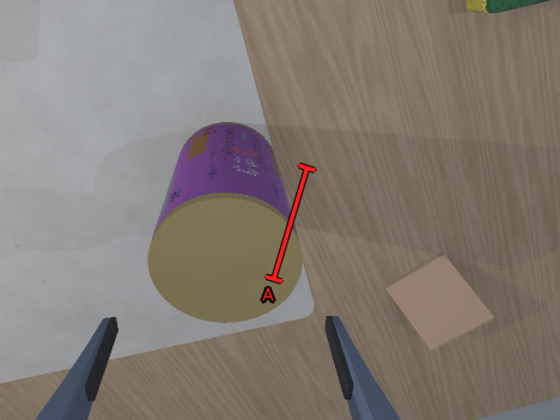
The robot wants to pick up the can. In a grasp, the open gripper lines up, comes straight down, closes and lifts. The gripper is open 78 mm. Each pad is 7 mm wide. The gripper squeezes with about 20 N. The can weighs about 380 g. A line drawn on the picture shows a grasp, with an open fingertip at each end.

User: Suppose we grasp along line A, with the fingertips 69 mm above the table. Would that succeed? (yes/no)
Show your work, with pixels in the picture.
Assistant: Open fingertips: [273, 279] and [307, 167]
Way in: clear.
The fingers overlap it by 41 mm from their tips.
They meet a corner or a slope.
That's too steep for friction to hold.
Answer: no
